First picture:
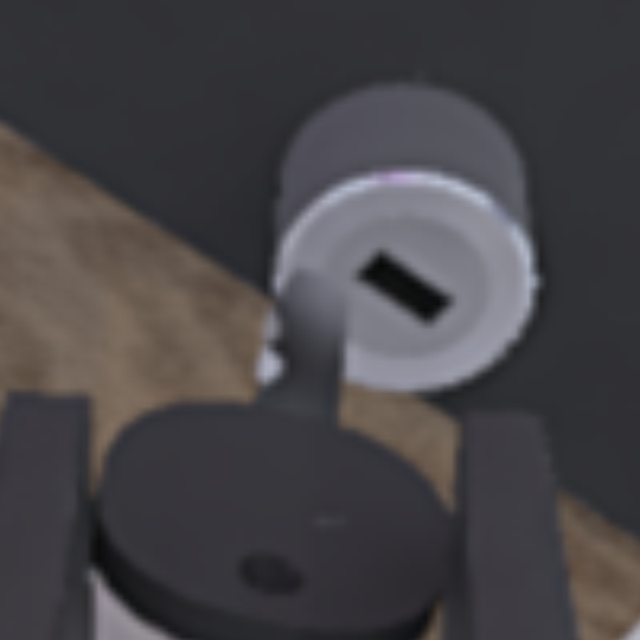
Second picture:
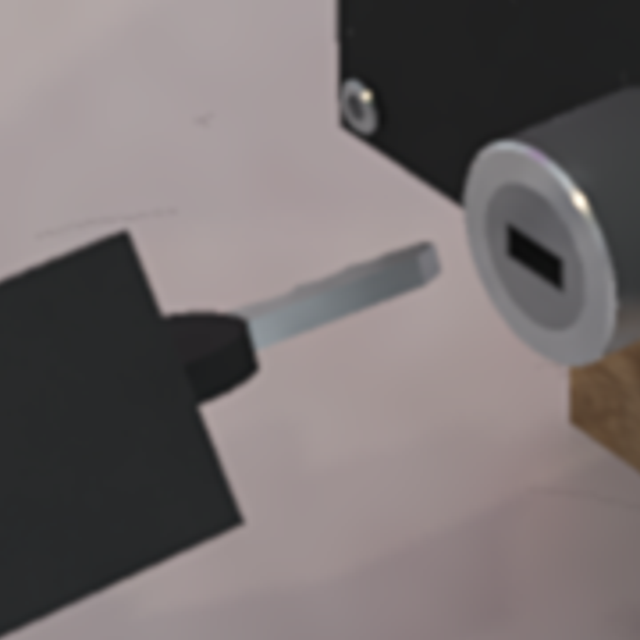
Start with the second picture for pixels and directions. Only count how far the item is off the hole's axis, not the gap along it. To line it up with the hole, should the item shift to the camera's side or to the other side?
the camera's side

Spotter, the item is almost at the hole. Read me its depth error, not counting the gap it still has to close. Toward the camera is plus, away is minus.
-7 mm

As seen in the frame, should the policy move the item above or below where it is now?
Below

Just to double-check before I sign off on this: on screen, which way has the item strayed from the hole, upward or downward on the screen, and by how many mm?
Upward, 3 mm

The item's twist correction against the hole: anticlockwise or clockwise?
The twist correction is clockwise.

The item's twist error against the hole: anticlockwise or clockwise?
The twist error is anticlockwise.

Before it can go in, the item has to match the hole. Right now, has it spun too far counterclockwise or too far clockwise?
counterclockwise

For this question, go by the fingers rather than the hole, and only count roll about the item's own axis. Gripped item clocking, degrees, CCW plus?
-11°

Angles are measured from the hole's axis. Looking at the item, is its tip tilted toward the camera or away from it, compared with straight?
toward

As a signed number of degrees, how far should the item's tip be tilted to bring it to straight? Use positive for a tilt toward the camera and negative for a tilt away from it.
-3°

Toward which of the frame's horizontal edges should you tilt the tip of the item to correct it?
Toward the top edge

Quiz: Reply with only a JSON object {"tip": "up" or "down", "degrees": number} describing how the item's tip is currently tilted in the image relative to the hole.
{"tip": "down", "degrees": 2}
